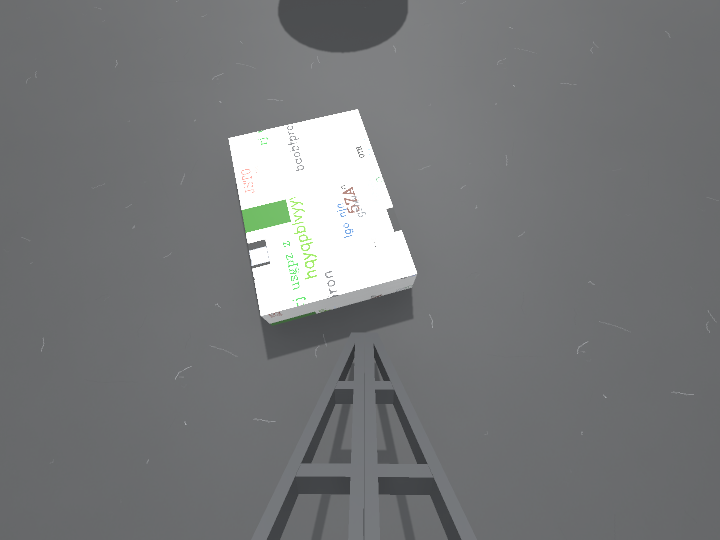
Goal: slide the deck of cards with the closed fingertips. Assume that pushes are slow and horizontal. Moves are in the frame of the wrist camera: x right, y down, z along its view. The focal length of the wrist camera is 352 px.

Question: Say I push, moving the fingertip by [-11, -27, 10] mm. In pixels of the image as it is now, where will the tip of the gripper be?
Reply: [337, 267]

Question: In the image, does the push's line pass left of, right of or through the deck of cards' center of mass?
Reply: Through it

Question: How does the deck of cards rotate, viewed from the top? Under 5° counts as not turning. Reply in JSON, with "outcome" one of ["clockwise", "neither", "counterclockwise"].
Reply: {"outcome": "neither"}
